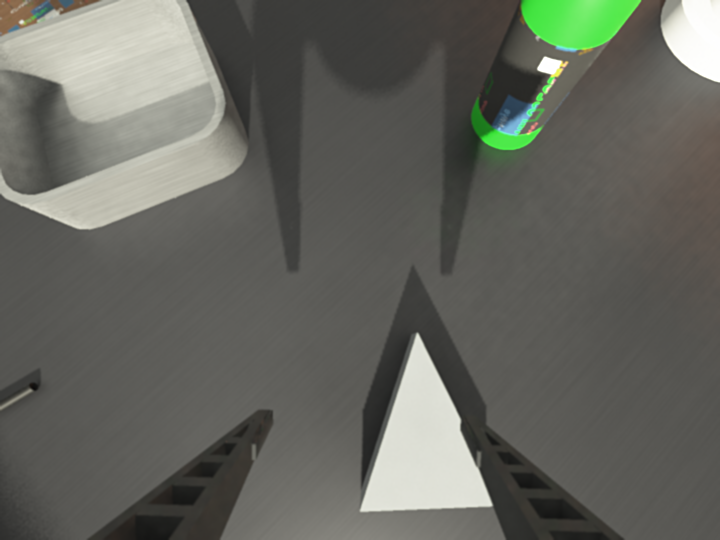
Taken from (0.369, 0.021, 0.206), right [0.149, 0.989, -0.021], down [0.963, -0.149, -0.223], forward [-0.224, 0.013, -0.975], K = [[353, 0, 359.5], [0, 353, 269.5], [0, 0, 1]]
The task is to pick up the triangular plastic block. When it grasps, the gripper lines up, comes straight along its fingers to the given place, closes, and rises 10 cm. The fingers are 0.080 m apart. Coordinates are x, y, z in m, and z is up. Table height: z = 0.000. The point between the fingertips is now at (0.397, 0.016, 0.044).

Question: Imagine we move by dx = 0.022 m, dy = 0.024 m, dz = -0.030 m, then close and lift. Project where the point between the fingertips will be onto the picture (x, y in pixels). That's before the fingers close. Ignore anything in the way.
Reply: (421, 448)

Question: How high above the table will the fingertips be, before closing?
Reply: 0.014 m

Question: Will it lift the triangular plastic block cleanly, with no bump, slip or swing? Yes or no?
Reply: Yes

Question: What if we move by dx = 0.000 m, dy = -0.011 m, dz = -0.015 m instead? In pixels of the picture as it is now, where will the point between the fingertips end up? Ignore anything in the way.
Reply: (342, 417)

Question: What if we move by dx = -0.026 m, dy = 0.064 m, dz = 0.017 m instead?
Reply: (512, 334)
